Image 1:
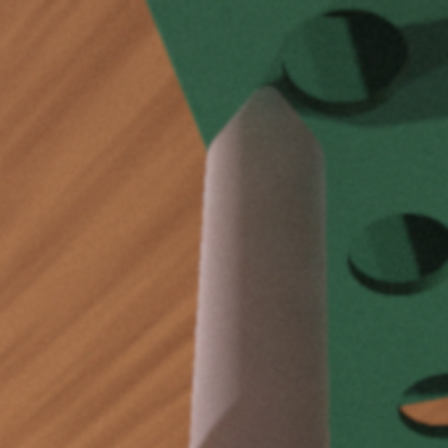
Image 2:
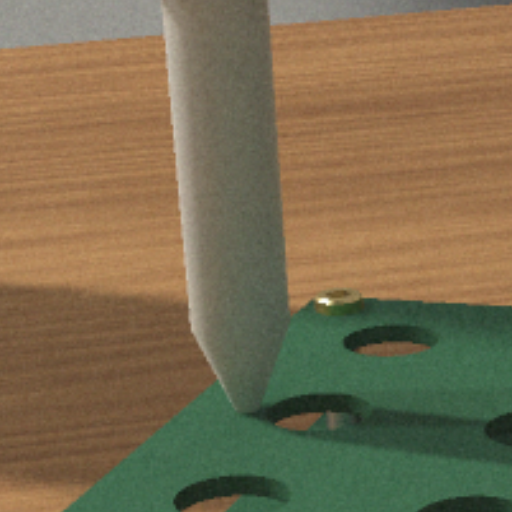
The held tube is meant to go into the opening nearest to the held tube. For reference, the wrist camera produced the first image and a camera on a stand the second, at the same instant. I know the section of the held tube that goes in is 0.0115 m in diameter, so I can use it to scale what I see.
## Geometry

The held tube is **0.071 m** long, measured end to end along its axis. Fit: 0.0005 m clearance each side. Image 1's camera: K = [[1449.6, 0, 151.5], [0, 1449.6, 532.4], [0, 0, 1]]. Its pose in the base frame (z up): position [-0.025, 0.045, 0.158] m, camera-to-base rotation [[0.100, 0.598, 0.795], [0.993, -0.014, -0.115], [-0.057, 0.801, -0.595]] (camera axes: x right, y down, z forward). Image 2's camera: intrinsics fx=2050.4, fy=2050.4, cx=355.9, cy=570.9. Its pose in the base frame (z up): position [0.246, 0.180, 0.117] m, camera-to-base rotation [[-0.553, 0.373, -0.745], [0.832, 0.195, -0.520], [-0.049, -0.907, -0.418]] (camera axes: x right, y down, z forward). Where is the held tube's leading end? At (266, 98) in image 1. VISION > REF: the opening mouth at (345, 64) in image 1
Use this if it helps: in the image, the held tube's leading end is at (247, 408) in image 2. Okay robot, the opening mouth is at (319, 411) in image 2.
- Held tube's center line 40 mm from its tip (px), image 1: (260, 390)
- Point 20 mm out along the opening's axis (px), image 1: (350, 198)
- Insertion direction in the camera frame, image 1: [0.06, -0.80, 0.60]
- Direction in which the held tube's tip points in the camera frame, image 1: [0.06, -0.80, 0.59]
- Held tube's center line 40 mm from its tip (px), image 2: (220, 64)
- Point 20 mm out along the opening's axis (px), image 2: (309, 244)
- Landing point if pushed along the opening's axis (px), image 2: (247, 410)
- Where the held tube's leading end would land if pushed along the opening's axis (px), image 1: (266, 97)
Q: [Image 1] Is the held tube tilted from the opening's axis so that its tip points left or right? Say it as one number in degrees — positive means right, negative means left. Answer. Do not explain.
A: 0
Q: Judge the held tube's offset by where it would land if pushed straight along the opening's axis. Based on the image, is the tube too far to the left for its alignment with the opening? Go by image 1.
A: Yes
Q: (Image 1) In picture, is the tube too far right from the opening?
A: No
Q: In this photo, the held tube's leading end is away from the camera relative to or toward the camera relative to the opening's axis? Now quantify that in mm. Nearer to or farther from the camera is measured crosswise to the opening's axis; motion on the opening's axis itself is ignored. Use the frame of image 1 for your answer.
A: Away, 3.5 mm
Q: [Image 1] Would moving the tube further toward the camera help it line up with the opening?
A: Yes
